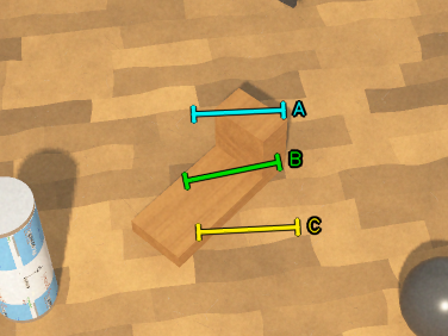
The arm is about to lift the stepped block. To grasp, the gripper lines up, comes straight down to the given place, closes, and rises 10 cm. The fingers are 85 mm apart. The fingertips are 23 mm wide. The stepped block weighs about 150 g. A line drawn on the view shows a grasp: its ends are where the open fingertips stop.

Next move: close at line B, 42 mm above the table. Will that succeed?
No
